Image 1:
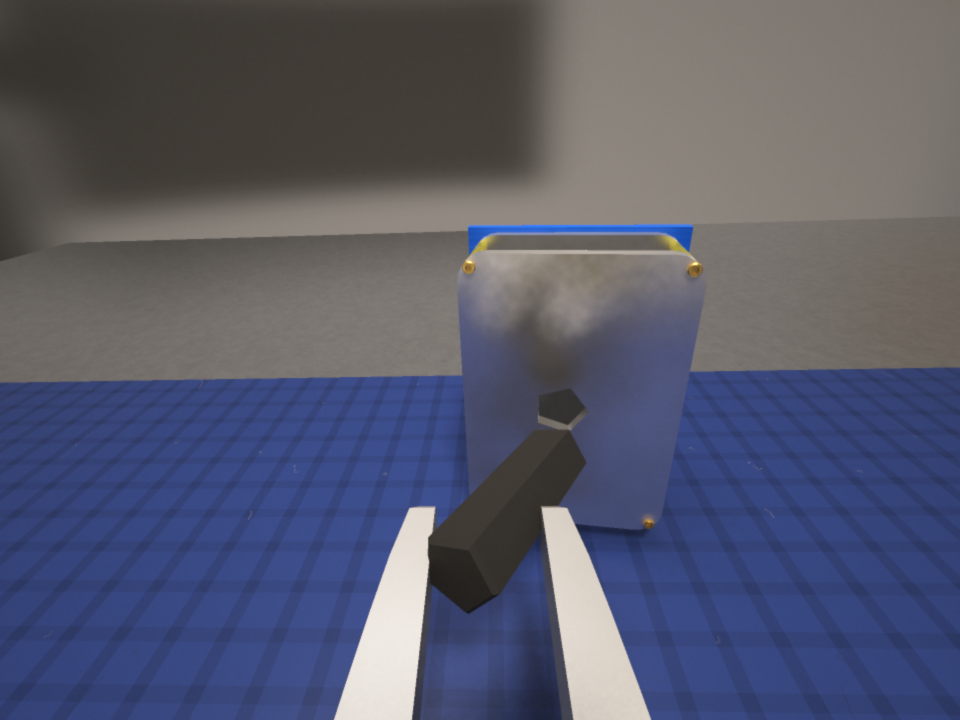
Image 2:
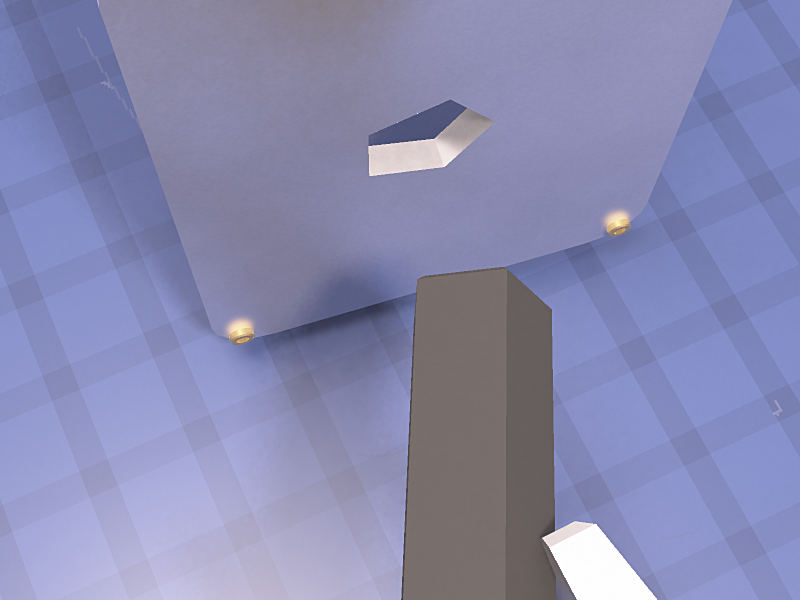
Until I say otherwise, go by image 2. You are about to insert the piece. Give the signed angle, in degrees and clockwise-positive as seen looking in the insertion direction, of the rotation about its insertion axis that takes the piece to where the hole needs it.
-2.4°
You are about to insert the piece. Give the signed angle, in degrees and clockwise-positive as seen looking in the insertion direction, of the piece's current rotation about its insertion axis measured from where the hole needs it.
+2.4°
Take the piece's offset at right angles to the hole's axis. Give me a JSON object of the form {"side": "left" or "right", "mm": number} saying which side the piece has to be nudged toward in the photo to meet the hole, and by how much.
{"side": "right", "mm": 1.0}
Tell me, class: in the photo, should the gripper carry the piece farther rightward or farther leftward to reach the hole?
It should carry it farther rightward.
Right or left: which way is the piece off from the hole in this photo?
It's off to the left.
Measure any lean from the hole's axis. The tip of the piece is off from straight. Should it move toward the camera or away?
toward
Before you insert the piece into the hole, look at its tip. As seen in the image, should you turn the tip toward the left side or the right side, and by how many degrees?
The left side, 17.8 degrees
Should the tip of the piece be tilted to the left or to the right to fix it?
The tip should be tilted to the left.
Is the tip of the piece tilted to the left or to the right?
The tip is tilted to the right.
